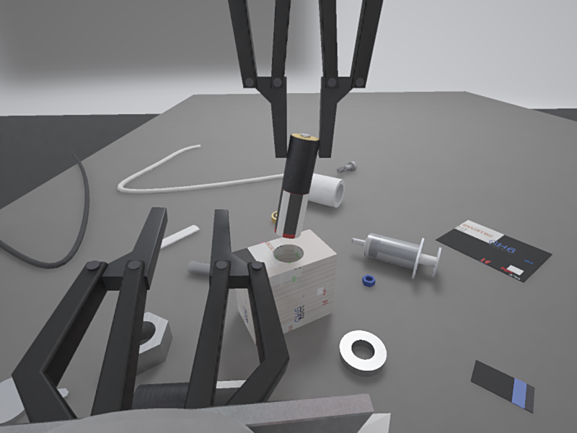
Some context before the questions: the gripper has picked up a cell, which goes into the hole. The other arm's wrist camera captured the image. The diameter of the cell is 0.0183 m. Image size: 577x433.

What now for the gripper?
Swing the cell's rear end 10° left and 5° closer to the camera, pivoting on its tip. Shift the cell 0.0065 m closer to the camera. Then push it straight in.
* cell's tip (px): (287, 232)
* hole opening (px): (288, 253)
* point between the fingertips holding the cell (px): (302, 156)
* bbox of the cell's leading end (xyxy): [274, 226, 300, 239]
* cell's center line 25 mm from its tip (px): (293, 198)
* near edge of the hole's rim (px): (288, 262)
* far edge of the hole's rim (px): (288, 244)
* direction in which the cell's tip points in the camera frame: [-0.17, 0.91, 0.39]
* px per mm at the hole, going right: 1.5
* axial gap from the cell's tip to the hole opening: 0.0123 m
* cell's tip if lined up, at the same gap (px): (288, 237)
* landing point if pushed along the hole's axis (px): (287, 247)
